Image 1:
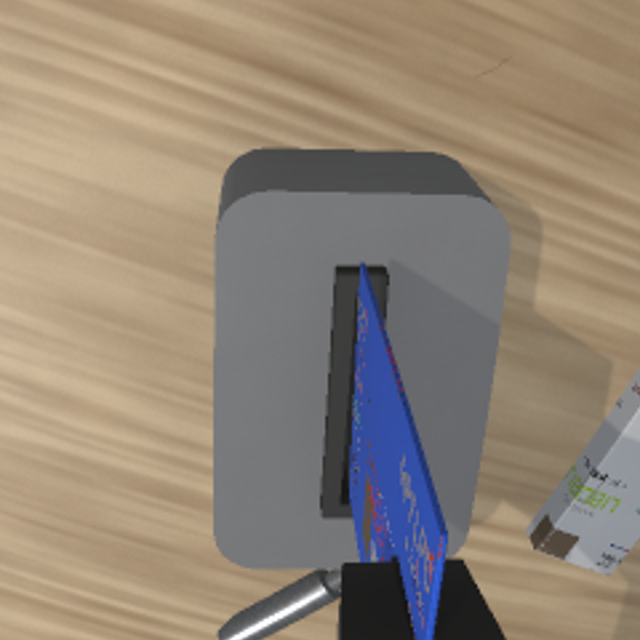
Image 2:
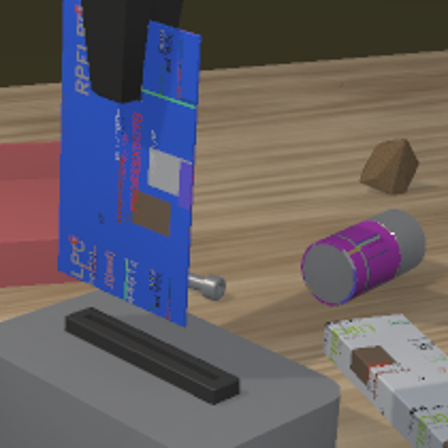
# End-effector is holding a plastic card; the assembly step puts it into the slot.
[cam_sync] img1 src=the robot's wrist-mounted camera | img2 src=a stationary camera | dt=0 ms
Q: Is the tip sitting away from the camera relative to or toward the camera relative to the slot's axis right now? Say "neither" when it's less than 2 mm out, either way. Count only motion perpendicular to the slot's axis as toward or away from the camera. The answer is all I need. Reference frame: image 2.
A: Away
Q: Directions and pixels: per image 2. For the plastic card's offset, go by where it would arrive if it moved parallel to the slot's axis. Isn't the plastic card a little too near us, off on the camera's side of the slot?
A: No
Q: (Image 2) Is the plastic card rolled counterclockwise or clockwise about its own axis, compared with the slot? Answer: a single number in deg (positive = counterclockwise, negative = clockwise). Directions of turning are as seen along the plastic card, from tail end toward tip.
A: 1
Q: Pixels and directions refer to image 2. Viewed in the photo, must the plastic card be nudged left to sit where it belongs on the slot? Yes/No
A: No
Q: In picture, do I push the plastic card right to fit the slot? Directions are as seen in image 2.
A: Yes
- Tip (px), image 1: [356, 383]
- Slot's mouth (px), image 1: [353, 406]
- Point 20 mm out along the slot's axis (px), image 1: [363, 454]
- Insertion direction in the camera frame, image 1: [0.00, -0.29, 0.96]
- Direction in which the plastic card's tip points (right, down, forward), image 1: [0.00, -0.29, 0.96]
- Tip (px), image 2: [119, 297]
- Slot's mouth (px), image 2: [149, 345]
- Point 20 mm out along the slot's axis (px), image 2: [152, 283]
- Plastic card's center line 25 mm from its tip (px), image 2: [122, 219]
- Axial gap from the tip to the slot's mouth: 11.6 mm
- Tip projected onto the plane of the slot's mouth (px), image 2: [118, 333]
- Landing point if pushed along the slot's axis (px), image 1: [351, 358]
